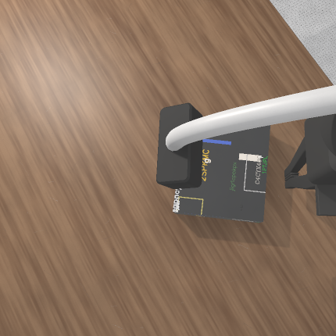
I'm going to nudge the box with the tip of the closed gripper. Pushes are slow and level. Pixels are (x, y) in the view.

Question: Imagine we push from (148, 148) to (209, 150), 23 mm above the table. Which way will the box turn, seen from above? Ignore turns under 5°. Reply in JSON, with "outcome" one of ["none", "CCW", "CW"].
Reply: {"outcome": "CW"}

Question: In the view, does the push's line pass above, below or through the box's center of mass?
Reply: Above it

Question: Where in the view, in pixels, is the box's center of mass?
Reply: (222, 169)

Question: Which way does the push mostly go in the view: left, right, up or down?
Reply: right
